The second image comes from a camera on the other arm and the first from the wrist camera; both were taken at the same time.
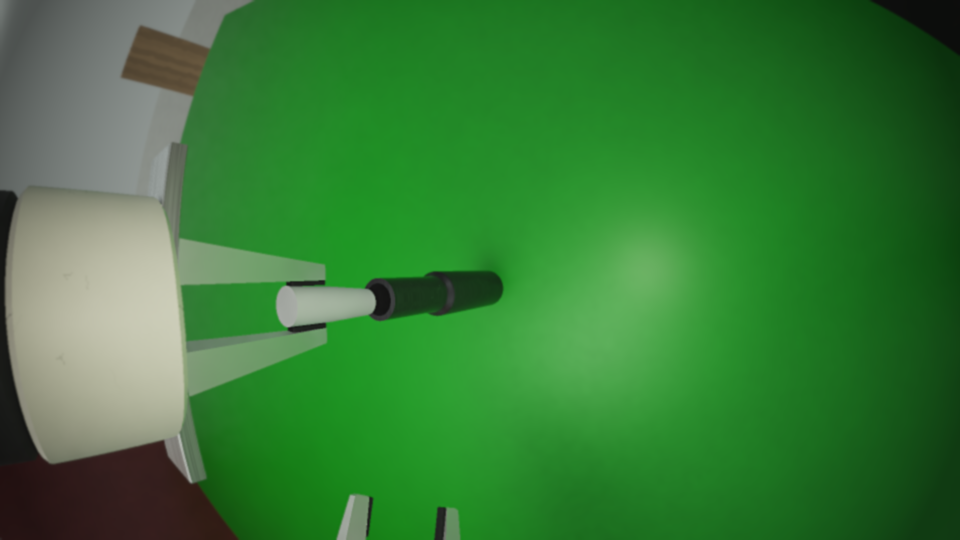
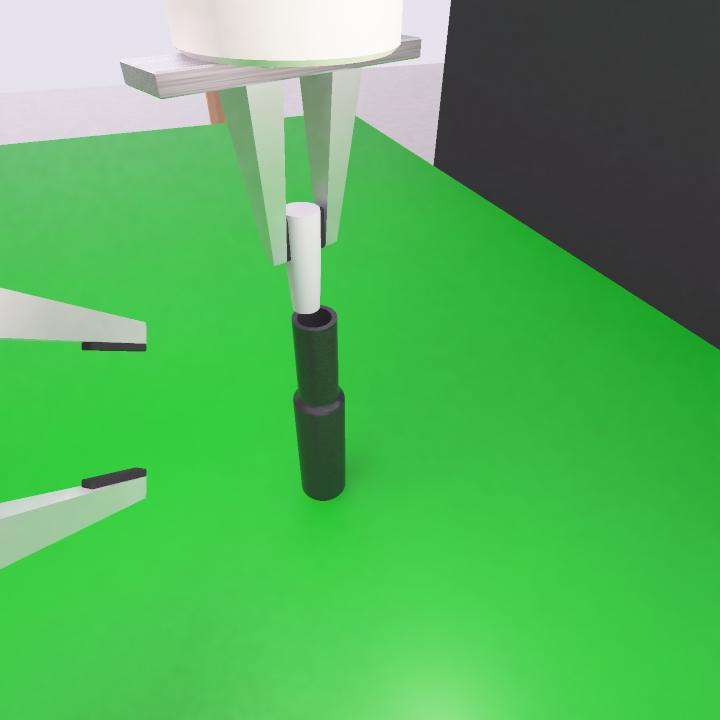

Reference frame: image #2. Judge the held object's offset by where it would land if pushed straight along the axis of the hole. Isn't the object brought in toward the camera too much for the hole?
No
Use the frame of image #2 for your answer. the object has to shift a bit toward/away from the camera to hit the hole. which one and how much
toward, 2.6 mm
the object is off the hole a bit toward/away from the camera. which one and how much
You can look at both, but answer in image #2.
away, 2.6 mm
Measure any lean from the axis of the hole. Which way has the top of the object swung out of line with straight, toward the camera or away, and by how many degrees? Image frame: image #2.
Away from the camera, 2.1°
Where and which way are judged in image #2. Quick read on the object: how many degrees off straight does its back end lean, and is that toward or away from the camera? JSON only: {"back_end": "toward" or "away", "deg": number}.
{"back_end": "away", "deg": 2.1}
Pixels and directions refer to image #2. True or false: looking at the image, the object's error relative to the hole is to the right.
False
